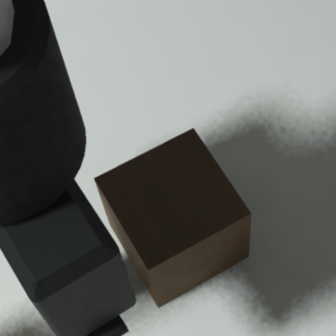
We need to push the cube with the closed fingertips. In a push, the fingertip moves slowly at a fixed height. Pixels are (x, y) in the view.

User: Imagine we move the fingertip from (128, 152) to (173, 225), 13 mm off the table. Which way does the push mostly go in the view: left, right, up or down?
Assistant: down

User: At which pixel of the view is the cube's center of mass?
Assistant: (175, 219)

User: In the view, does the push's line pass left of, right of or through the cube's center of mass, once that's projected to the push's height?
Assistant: Through it

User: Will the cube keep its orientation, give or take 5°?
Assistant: Yes.
